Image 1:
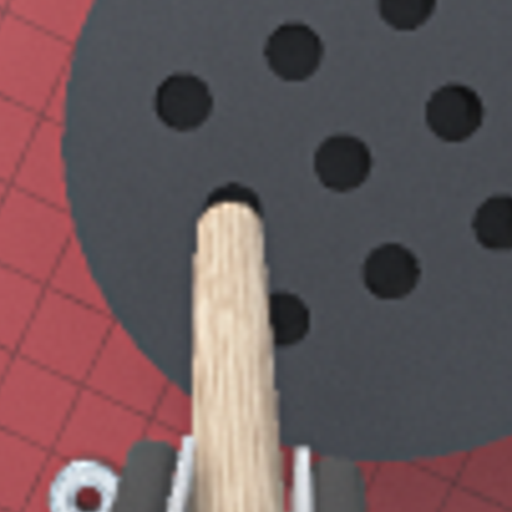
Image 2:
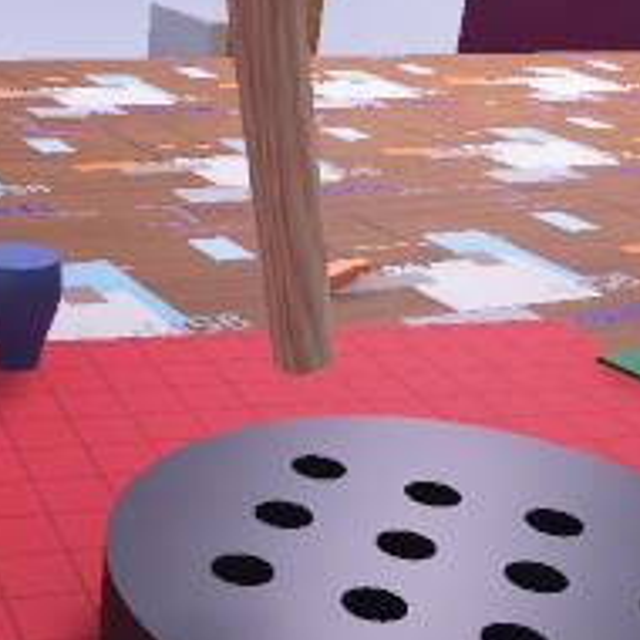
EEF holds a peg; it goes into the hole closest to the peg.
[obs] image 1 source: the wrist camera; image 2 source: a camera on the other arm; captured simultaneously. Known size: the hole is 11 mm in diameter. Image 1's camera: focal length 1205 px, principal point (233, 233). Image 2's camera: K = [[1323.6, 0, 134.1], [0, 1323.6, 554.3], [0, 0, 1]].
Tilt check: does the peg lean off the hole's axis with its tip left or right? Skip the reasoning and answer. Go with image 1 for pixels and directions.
Left

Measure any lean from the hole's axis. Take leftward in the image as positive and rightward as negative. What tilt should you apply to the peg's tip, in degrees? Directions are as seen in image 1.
-2°

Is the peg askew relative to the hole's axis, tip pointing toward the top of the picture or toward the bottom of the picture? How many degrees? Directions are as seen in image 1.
Up, 21°

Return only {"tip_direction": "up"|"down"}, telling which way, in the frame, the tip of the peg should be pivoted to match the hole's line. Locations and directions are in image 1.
{"tip_direction": "down"}
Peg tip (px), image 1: (229, 232)
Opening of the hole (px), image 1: (232, 211)
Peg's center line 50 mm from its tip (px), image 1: (234, 410)
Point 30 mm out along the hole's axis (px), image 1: (228, 228)
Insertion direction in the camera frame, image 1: [0.02, -0.11, 0.99]
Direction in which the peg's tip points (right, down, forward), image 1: [-0.02, -0.45, 0.89]
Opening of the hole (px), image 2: (283, 514)
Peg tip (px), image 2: (303, 355)
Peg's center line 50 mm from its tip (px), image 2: (273, 77)
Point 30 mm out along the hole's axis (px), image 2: (304, 359)
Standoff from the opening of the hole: 0.0309 m
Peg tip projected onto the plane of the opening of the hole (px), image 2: (282, 515)
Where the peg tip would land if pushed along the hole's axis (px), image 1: (233, 214)
